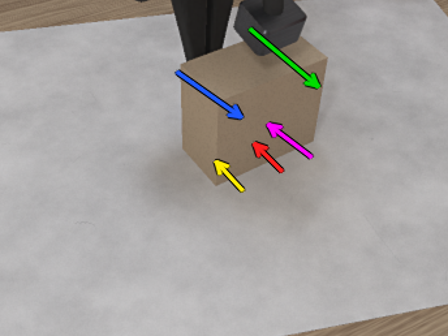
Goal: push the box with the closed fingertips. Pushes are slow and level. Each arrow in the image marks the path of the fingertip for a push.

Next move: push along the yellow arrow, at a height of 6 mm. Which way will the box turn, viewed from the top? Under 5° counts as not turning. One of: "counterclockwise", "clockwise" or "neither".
clockwise
